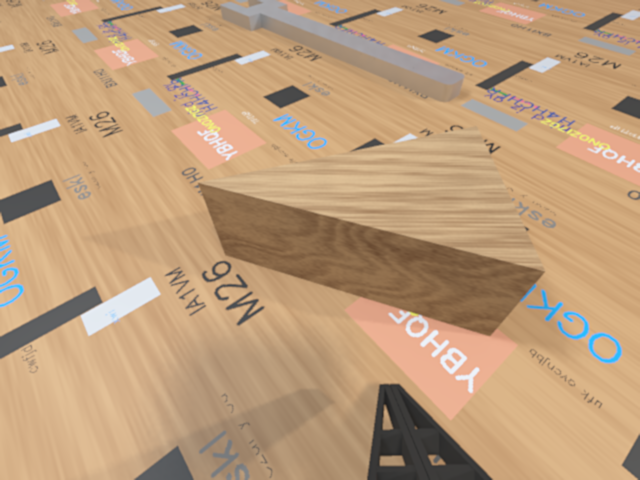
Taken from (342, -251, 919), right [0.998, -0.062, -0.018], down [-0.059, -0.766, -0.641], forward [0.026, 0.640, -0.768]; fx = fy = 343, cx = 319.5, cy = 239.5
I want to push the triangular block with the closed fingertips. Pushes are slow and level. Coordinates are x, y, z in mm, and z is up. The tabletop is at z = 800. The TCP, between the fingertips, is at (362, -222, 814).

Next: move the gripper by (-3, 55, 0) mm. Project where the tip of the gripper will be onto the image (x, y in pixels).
(355, 246)

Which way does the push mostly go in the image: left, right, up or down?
up

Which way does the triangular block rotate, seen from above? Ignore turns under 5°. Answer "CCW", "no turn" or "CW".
CW
